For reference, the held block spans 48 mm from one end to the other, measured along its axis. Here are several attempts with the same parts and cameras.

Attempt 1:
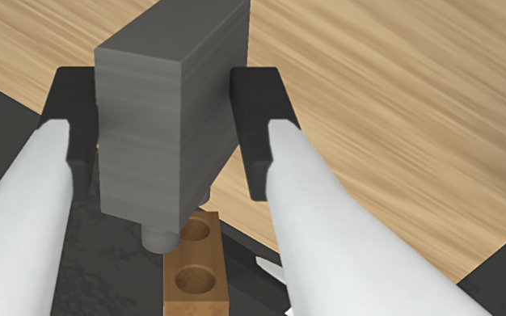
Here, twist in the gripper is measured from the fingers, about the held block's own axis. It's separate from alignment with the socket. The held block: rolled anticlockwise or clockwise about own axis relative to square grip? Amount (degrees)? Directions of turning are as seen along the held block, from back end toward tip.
clockwise, 24°
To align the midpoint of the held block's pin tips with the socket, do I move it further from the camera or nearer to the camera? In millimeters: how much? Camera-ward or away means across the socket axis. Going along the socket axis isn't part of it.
further, 2 mm

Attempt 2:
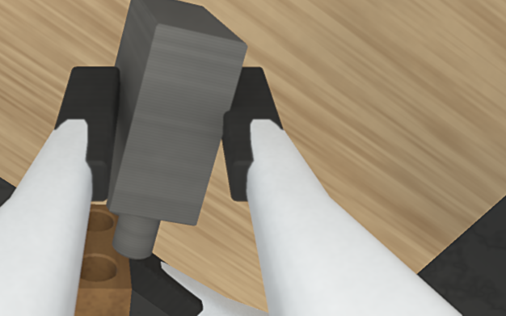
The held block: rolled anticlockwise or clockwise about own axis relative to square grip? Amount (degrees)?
anticlockwise, 8°
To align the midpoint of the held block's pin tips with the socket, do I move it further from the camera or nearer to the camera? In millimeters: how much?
0 mm

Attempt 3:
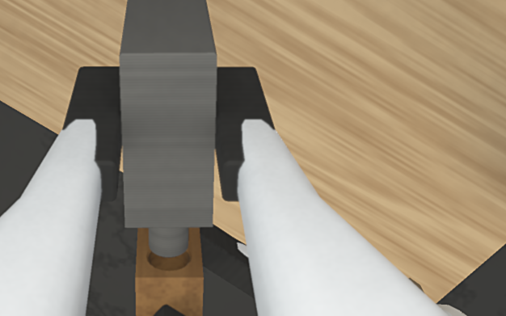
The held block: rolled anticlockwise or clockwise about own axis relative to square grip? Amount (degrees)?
0°
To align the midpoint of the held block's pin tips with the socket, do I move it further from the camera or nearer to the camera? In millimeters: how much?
0 mm

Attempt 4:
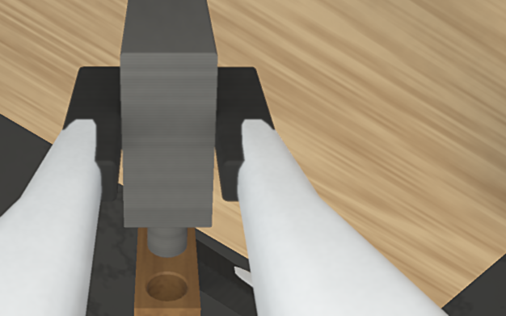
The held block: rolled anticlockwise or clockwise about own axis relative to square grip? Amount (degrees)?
0°
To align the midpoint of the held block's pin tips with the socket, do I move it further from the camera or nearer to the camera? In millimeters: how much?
0 mm

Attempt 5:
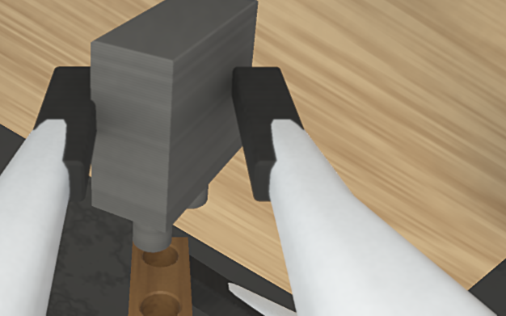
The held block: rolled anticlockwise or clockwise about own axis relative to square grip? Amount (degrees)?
clockwise, 29°
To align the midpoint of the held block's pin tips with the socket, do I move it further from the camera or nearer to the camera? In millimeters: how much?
nearer, 1 mm

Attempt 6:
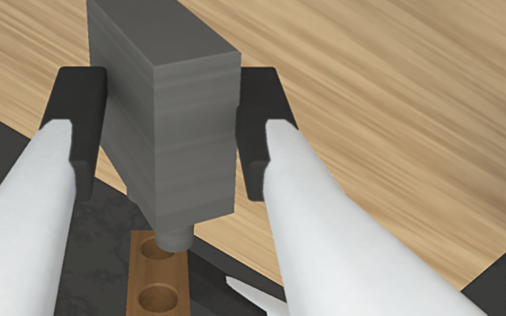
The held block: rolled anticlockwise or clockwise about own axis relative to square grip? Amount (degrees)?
anticlockwise, 22°
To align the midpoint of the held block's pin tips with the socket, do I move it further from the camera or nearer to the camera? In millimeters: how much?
0 mm
